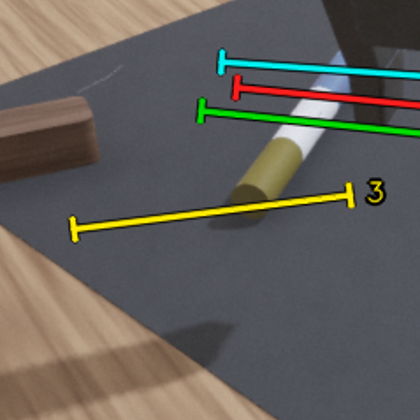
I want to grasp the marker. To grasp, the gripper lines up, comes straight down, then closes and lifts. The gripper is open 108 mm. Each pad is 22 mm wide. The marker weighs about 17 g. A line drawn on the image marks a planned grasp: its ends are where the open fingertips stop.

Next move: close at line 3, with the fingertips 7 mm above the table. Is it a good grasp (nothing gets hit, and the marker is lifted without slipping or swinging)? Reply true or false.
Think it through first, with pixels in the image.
Open fingertips: [73, 229] and [350, 195]
Way in: clear.
The fingers overlap it by 10 mm from their tips.
They meet a corner or a slope.
That's too steep for friction to hold.
Answer: false
